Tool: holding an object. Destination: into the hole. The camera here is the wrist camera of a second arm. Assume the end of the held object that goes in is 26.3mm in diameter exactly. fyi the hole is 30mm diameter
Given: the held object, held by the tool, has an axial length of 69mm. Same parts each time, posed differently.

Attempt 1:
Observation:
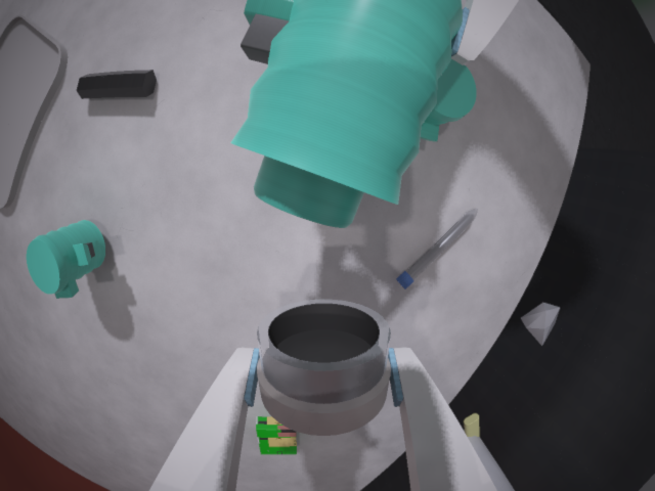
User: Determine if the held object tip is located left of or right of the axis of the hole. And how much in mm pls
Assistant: 5 mm left

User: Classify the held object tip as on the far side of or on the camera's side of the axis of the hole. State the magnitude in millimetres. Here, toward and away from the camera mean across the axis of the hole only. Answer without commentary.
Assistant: 5 mm to the far side
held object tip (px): (301, 208)

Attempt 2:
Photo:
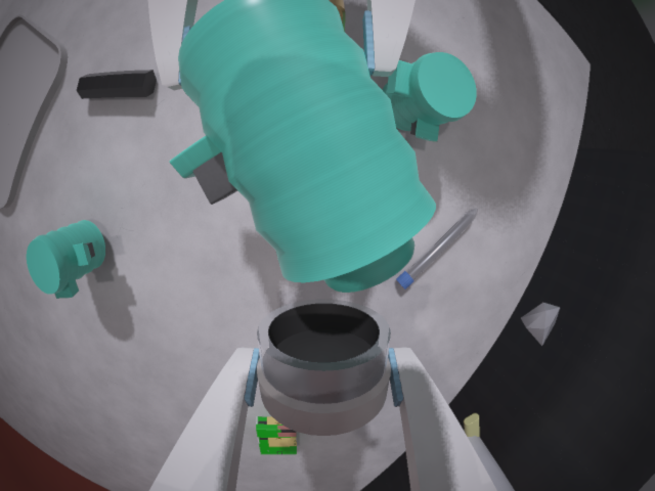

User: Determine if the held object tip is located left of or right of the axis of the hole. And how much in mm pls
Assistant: 12 mm right

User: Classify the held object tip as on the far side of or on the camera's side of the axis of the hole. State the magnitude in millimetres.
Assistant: 7 mm to the far side
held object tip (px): (370, 263)

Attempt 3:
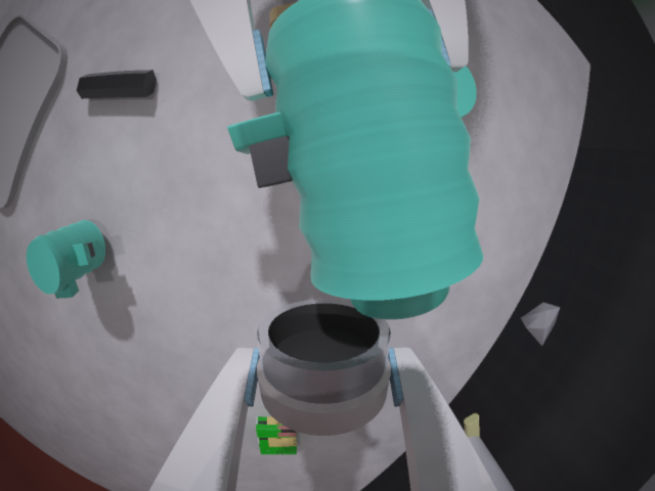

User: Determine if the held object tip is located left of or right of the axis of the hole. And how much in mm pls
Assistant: 20 mm right
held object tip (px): (400, 294)

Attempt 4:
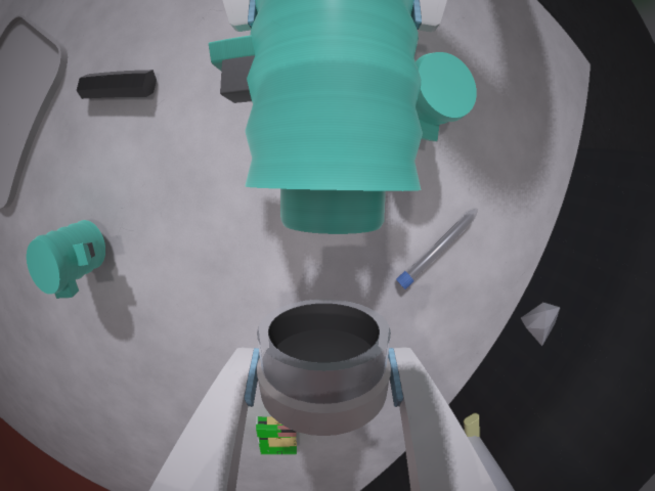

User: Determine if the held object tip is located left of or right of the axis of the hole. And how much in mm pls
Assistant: 2 mm right

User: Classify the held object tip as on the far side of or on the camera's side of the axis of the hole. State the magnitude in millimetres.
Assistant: 6 mm to the far side
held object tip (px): (332, 223)

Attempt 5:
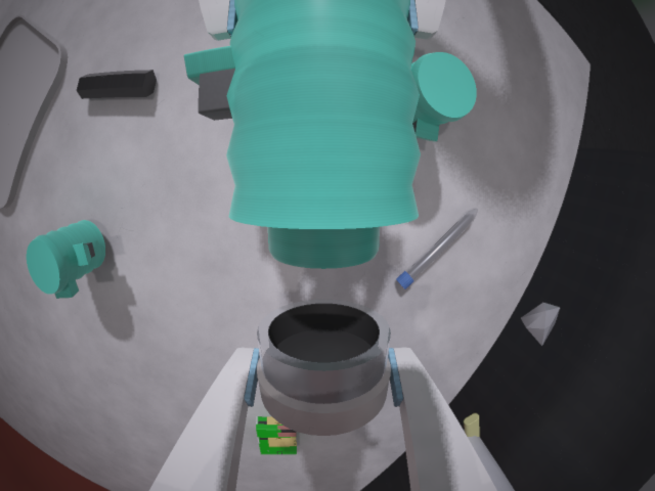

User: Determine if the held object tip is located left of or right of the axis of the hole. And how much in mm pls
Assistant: 0 mm

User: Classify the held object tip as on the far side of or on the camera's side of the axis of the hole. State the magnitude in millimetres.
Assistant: 0 mm
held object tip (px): (323, 251)

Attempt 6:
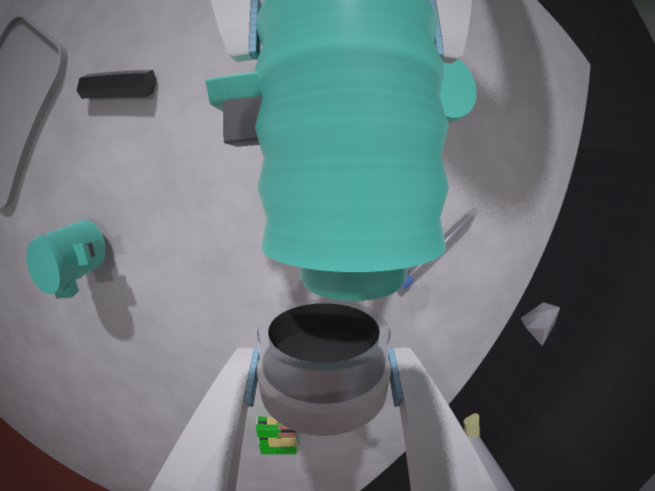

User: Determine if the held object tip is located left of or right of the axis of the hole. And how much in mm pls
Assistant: 7 mm right
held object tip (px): (353, 278)

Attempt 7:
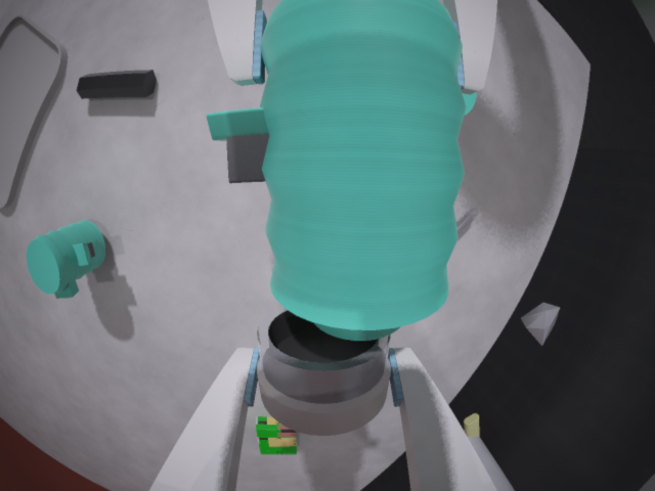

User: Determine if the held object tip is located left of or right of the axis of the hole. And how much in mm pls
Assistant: 9 mm right
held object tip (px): (358, 310)

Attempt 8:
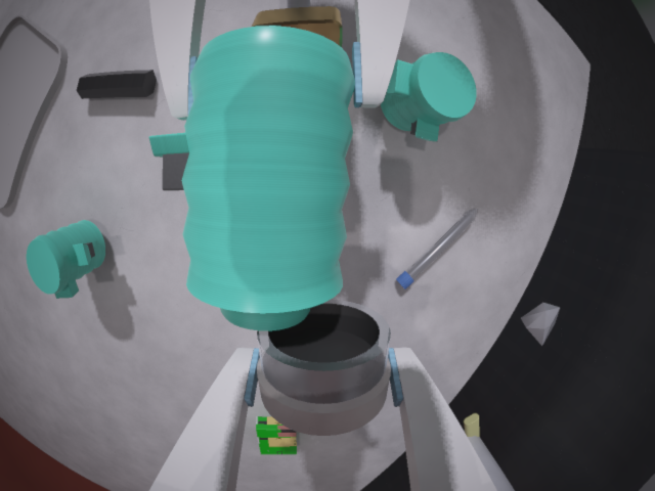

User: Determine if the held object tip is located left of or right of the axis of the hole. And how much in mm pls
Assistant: 16 mm left

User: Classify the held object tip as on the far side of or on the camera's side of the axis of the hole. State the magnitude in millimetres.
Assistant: 8 mm to the far side
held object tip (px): (265, 308)
